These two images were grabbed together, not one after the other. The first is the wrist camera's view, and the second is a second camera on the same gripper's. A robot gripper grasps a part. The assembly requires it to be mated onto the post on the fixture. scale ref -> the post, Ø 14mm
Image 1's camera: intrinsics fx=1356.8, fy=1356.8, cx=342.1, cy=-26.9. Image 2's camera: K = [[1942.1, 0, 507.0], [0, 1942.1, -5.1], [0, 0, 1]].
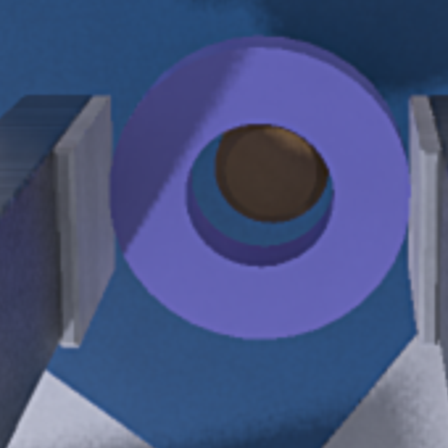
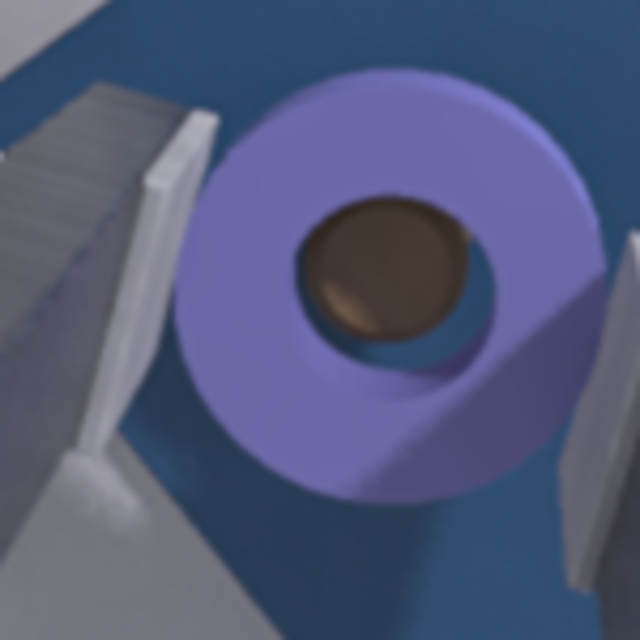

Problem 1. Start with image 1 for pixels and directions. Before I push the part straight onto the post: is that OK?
Yes. It's lined up and straight, so slide it straight on.
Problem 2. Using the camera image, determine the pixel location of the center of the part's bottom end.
(263, 177)
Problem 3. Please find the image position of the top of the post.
(271, 171)
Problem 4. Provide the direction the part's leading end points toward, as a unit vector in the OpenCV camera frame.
[0.00, -0.15, 0.99]
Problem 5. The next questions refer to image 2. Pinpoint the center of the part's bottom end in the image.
(395, 273)
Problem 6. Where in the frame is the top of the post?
(385, 270)
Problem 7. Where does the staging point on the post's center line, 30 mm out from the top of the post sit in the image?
(359, 396)
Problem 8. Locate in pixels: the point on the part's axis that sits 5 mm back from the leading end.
(392, 291)
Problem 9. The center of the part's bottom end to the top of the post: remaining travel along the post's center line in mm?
1.1 mm
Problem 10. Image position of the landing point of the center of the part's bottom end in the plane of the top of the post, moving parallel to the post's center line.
(396, 269)
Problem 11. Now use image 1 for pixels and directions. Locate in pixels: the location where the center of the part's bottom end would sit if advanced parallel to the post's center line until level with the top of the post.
(263, 174)
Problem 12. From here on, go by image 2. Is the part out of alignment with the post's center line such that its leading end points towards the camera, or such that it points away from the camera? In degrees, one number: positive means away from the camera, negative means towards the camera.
0
